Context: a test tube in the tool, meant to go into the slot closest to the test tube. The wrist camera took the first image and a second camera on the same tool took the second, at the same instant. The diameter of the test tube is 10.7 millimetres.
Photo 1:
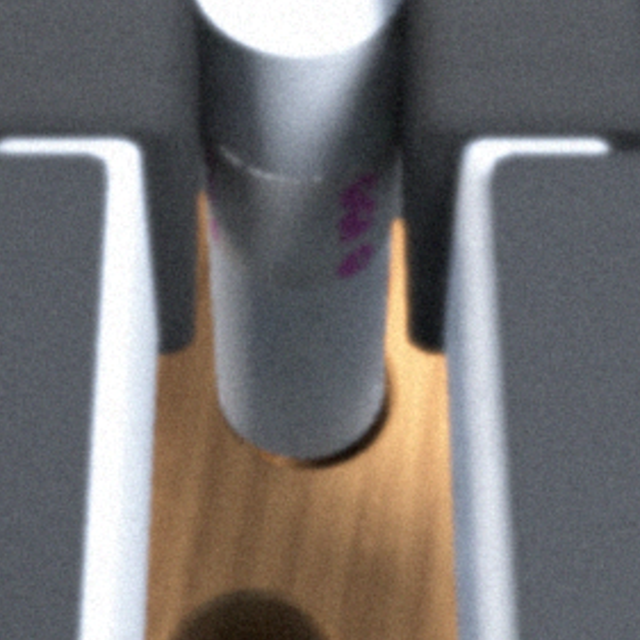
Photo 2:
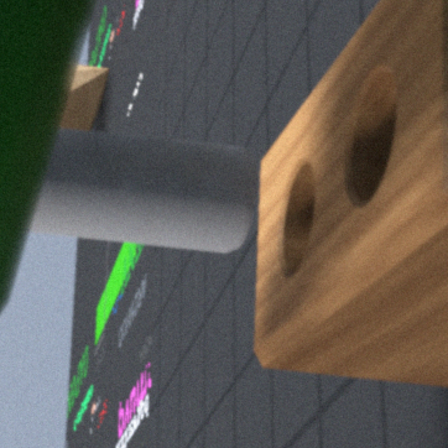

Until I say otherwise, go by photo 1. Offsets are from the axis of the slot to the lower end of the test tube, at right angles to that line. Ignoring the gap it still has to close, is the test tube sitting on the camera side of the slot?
Yes

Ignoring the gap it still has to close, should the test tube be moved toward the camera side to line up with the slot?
No
